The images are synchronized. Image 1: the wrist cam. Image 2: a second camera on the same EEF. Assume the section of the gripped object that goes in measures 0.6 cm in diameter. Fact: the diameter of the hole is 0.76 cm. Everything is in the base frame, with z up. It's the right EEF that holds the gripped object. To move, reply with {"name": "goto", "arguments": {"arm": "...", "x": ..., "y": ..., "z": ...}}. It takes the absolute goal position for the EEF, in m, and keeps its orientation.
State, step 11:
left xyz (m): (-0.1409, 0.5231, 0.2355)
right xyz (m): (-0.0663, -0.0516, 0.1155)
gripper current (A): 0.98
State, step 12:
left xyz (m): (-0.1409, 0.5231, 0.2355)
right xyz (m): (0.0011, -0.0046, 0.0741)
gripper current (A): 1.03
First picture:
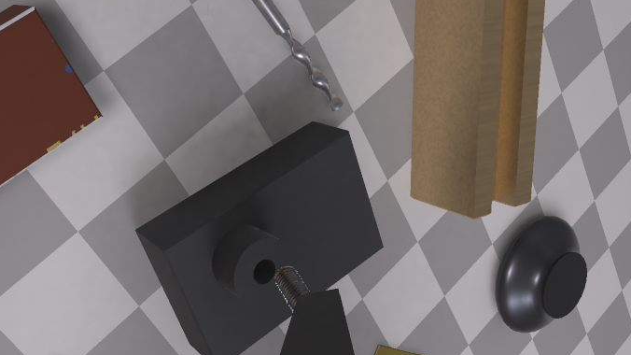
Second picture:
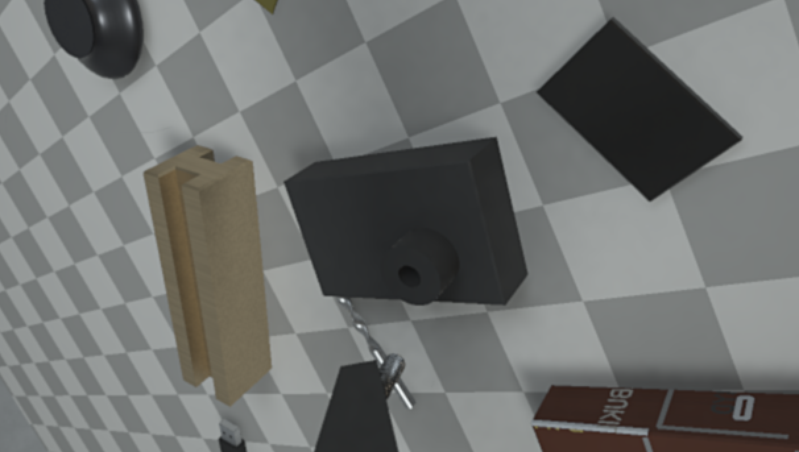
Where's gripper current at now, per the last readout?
1.03 A
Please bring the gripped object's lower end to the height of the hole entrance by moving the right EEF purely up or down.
{"name": "goto", "arguments": {"arm": "right", "x": 0.0011, "y": -0.0046, "z": 0.0495}}
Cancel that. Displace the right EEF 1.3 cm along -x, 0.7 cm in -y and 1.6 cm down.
{"name": "goto", "arguments": {"arm": "right", "x": -0.0119, "y": -0.0116, "z": 0.0581}}
